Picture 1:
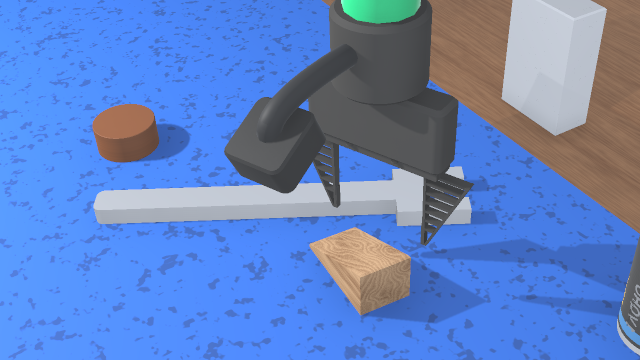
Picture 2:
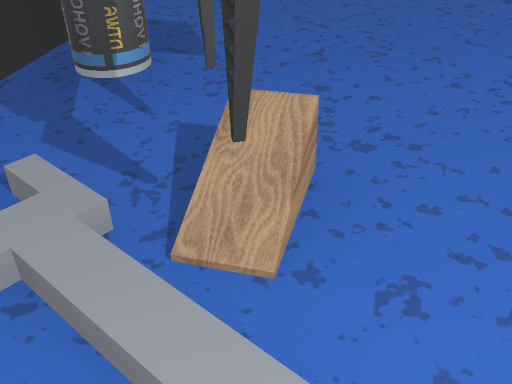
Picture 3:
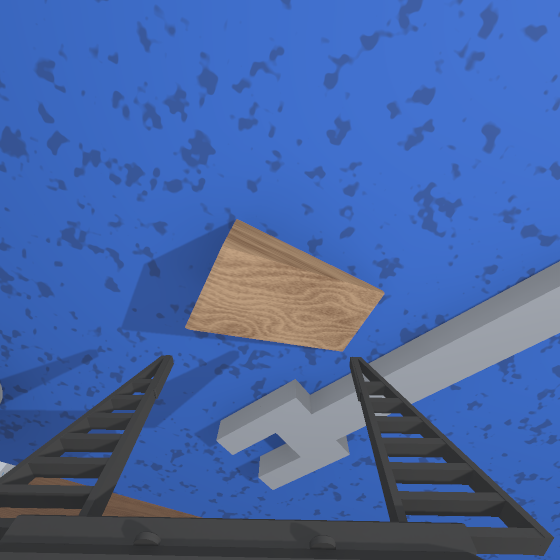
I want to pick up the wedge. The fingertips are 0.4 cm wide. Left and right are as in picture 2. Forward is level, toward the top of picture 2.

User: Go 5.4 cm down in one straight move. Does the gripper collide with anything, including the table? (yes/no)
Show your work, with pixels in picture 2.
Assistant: Path of the gripper's tip: (222, 97) to (229, 209)
Height above the table: 4.5 cm to -0.8 cm
After 3.6 cm, a finger hits the wedge at (245, 220).
Answer: yes
